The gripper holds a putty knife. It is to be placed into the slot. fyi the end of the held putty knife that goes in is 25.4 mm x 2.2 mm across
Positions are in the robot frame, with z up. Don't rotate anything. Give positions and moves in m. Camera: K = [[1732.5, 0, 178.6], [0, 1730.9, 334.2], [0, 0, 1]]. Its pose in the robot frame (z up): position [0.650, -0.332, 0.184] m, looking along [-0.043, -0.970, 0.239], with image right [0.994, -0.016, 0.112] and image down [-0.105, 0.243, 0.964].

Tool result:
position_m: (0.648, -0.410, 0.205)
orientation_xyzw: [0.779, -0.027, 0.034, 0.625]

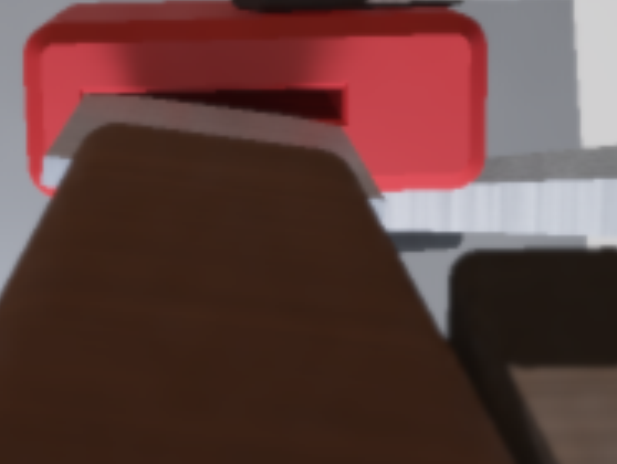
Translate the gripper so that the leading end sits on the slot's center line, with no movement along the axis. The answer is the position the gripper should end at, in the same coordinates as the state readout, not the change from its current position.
(0.648, -0.410, 0.205)
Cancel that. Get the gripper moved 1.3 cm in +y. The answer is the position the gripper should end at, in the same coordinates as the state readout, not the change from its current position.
(0.648, -0.397, 0.205)
